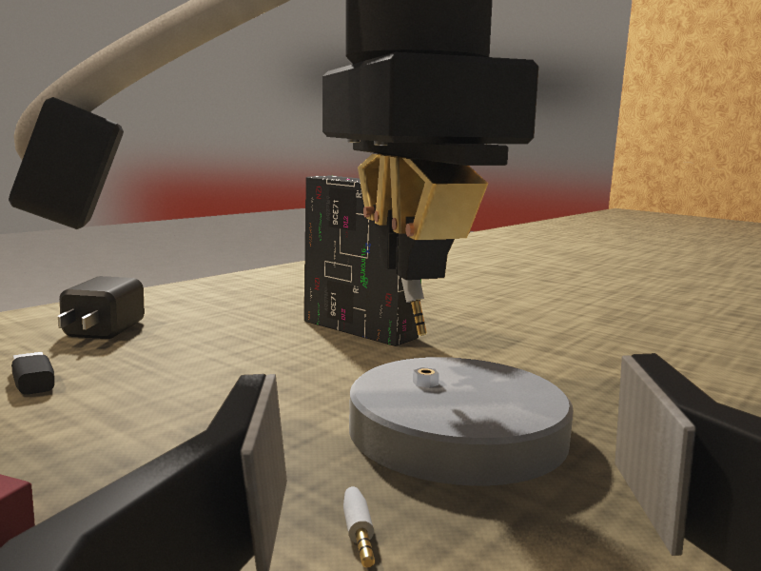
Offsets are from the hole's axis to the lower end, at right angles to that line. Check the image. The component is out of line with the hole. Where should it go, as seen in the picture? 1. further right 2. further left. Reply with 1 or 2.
1

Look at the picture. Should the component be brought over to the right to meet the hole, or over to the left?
right

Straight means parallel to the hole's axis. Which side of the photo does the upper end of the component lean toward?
The left.

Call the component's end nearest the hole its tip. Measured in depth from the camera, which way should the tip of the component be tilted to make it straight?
Away from the camera
